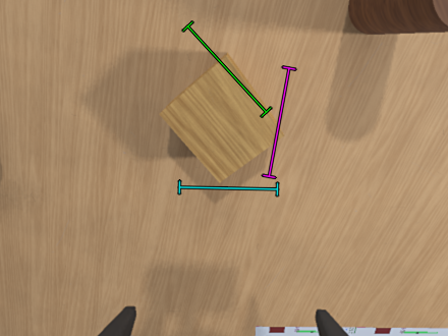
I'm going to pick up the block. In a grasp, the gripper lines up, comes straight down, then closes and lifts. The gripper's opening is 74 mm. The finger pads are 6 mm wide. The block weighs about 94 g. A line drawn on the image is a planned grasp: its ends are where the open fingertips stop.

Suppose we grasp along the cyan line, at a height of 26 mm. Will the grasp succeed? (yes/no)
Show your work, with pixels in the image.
Open fingertips: [179, 187] and [277, 189]
Way in: clear.
Between the pads: nothing. They close 13 mm to the side of it.
Answer: no
